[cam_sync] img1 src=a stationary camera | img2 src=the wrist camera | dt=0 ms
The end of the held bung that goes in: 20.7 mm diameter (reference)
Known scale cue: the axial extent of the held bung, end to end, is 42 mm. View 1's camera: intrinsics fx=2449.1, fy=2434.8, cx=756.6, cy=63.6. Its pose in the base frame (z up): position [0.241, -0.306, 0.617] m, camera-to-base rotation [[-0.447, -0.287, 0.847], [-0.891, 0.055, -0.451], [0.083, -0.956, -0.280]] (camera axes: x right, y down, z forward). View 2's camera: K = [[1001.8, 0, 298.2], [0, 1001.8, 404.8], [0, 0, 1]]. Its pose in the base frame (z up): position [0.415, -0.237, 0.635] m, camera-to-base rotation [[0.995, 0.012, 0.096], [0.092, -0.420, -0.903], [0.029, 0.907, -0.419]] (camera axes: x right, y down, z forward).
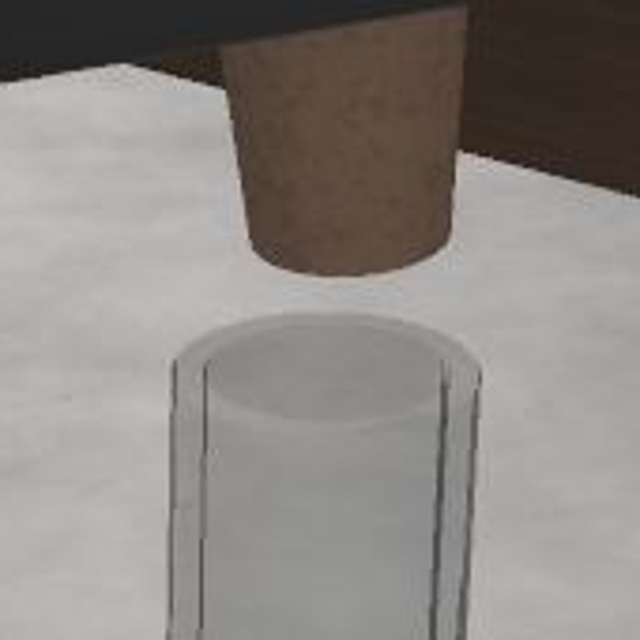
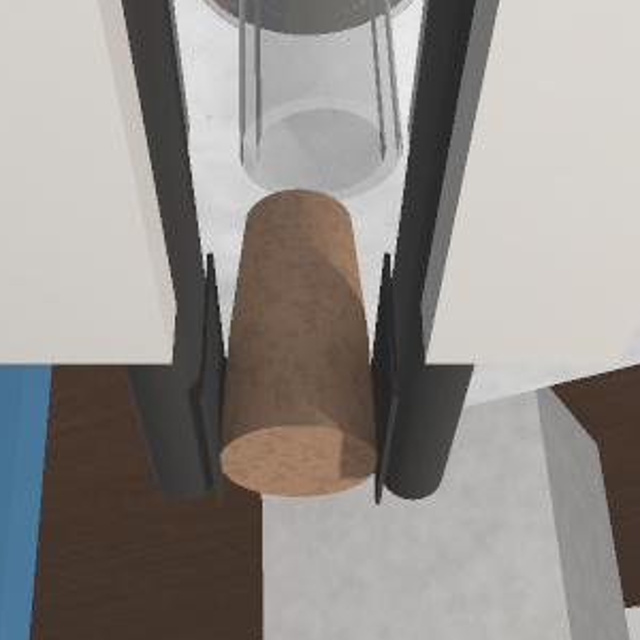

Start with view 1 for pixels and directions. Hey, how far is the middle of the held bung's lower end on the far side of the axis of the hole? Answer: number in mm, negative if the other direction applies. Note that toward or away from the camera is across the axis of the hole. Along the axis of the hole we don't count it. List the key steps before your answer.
View 1: tip at (351, 234), hole at (327, 370)
View 2: tip at (298, 225), hole at (321, 153)
Let g be the gap along the axis, d the offset away from view 1's camera, and s the offset to the right in view 1
s ≈ 1.6 mm
In view 1 it looks 11.6 mm out along the axis: 0.91 g + 0.41 d = 11.6
In view 2 it looks -4.1 mm across the axis (right is positive): 0.9 d - 0.44 s = -4.1
Solving: g = 14.4 mm, d = -3.8 mm
=> -3.8
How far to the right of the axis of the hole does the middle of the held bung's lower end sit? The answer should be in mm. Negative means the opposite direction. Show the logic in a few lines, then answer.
Tip at (351, 234), hole at (327, 370)
Gap along the axis ≈ 14.4 mm
Pushed straight in, it lands at (345, 388)
Its miss has a component of 18.0 px to the right
Scale that way ≈ 11.58 px/mm
Offset = 18.0 / 11.58 = 1.6 mm
=> 1.6
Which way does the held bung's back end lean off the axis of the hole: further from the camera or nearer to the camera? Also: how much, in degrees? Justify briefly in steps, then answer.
Tip at (351, 234)
10 mm back along its center line: (346, 126)
If it were straight, that would be at (355, 123)
The difference has a component of 2.3 px nearer to the camera
At about 3.71 px/mm, that's 2.3 / 3.71 = 0.6 mm
Its back end leans asin(0.6 / 10) = 3° that way, so its tip points further from the camera
=> 3° nearer
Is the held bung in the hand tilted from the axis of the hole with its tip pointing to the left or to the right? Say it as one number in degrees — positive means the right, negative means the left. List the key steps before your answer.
Tip at (351, 234)
10 mm back along its center line: (346, 126)
If it were straight, that would be at (355, 123)
The difference has a component of 8.6 px to the left
At about 12.07 px/mm, that's 8.6 / 12.07 = 0.7 mm
Its back end leans asin(0.7 / 10) = 4° that way, so its tip points to the right
=> 4
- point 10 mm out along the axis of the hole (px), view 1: (331, 265)
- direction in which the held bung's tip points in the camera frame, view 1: [-0.02, 0.94, 0.35]
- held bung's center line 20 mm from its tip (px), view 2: (298, 329)
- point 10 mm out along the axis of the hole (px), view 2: (323, 202)
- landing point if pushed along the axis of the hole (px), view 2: (296, 153)
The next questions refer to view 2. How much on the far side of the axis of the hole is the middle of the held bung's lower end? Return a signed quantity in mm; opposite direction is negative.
-0.3
